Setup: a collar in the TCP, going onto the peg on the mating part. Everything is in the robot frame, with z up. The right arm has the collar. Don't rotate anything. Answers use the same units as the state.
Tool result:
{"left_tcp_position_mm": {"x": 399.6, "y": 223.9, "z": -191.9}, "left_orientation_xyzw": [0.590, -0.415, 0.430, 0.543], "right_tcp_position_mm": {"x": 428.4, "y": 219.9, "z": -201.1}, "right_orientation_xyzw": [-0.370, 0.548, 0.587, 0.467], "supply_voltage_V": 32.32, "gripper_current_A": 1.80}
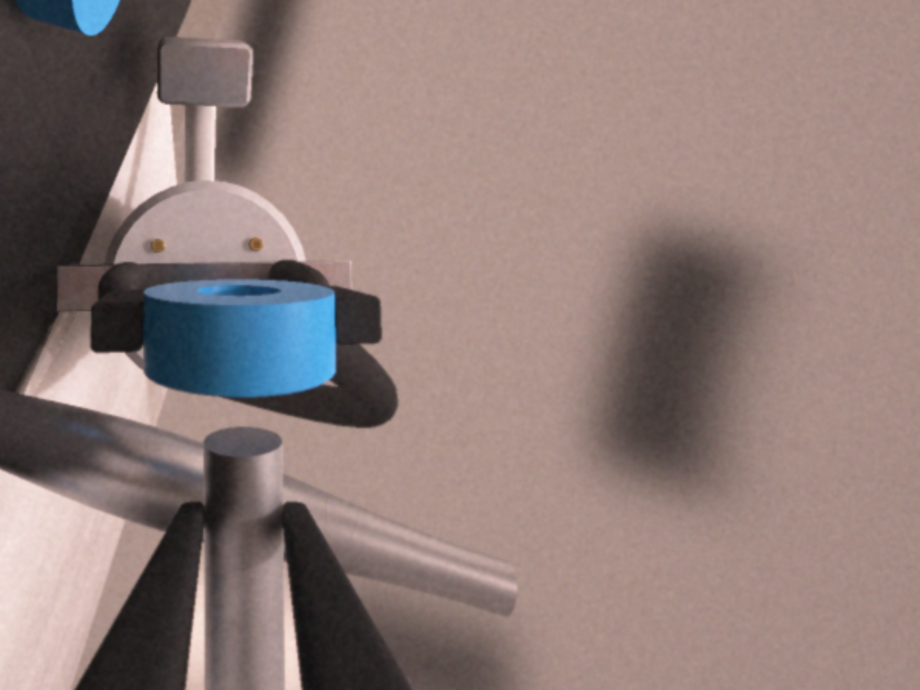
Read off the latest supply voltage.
32.32 V
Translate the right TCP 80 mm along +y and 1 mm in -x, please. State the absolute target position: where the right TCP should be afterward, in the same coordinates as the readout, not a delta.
{"x": 427.4, "y": 299.9, "z": -201.1}
